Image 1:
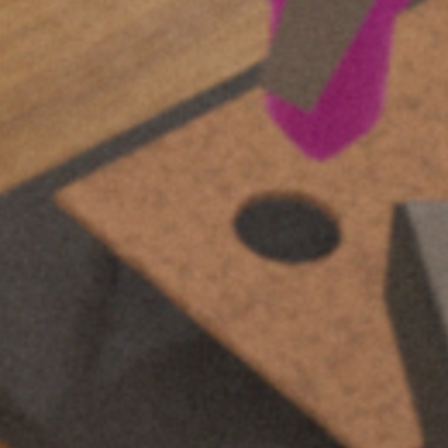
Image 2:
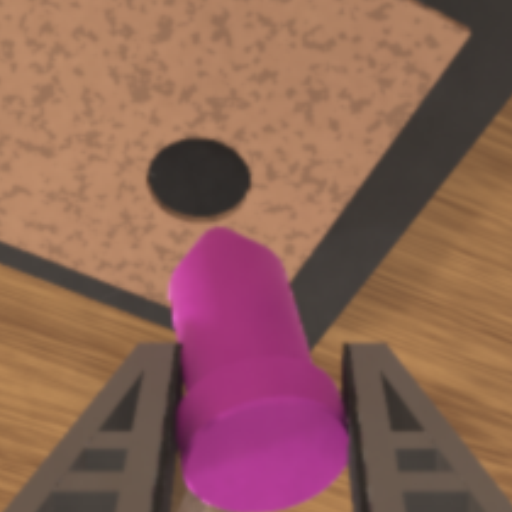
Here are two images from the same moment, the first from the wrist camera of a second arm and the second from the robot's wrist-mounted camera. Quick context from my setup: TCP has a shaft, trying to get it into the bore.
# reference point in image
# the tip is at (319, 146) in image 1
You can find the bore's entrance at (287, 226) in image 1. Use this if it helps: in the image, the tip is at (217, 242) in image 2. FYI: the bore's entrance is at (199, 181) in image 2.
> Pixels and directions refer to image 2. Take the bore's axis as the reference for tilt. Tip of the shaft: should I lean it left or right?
Right.

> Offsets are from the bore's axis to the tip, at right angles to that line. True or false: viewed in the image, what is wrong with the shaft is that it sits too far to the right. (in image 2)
True

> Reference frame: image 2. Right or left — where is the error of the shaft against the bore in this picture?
Right

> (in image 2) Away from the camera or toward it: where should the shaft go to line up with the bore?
Away from it

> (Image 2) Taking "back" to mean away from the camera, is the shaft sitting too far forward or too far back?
too far forward
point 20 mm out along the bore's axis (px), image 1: (303, 120)
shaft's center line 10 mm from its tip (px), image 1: (324, 98)
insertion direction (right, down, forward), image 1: [-0.03, 0.76, 0.65]
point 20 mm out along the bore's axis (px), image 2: (193, 263)
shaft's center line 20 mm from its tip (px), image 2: (240, 337)
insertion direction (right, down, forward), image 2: [0.00, -0.67, 0.74]
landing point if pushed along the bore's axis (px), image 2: (221, 163)
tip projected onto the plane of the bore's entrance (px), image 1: (302, 248)

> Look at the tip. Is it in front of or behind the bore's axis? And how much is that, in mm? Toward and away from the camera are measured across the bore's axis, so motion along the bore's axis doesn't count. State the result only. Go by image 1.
4.2 mm in front

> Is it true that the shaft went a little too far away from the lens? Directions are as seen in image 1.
No

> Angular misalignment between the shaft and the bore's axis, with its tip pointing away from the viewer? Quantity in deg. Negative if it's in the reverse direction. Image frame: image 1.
10

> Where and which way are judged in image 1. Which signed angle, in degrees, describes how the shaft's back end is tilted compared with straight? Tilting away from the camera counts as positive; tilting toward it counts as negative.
-10°
